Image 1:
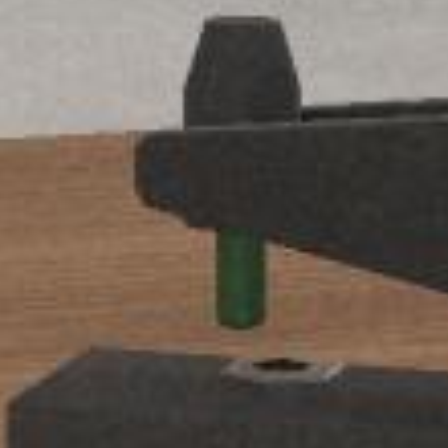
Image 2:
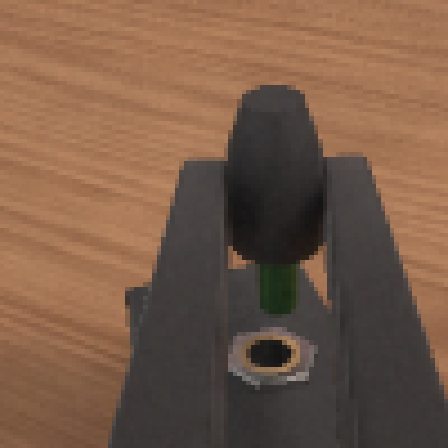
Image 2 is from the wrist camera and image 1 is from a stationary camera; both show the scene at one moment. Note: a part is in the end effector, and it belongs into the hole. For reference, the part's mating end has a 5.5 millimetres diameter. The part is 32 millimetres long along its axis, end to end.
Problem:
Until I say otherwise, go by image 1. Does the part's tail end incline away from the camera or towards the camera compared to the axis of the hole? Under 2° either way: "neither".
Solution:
neither
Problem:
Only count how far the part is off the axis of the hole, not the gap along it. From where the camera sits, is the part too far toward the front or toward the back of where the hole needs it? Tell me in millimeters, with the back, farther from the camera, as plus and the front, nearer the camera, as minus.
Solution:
+4.3 mm
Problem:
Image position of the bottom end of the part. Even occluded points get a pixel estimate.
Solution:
(240, 325)
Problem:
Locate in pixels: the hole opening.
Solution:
(281, 365)
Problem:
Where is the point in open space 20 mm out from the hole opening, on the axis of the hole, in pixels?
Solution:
(284, 176)
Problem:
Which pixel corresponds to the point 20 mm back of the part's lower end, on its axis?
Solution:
(242, 137)
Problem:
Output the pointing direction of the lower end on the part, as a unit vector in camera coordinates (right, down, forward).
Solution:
[-0.01, 0.98, 0.20]
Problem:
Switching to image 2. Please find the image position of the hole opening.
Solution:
(270, 353)
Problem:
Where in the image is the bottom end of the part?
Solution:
(278, 308)
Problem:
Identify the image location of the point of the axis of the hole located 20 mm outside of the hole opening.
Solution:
(265, 229)
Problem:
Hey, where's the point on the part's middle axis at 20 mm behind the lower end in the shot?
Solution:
(275, 183)
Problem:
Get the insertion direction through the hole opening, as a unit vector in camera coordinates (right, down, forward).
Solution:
[0.05, 0.87, 0.49]
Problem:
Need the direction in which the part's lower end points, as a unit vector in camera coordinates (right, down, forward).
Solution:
[0.05, 0.87, 0.49]
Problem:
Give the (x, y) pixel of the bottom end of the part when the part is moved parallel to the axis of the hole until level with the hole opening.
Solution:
(279, 327)
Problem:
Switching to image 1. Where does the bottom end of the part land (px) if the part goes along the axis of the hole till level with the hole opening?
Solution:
(240, 356)
